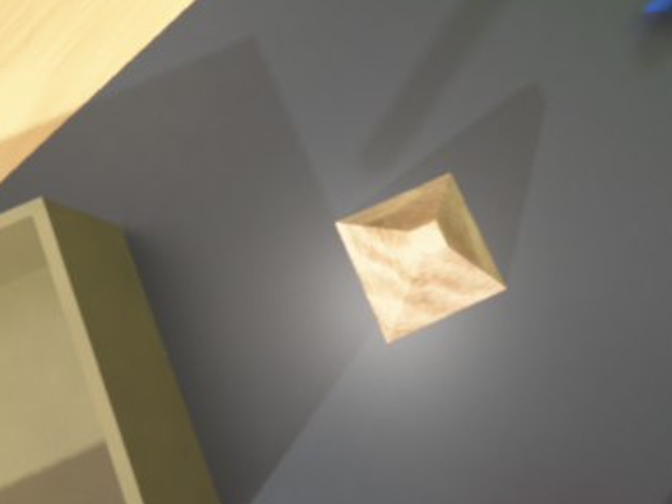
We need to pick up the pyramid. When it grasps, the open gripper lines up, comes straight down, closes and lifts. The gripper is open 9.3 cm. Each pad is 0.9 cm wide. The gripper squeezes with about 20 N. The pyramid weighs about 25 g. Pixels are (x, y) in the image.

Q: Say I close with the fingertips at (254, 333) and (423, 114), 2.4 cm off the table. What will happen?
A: The fingers miss it, and close on air.
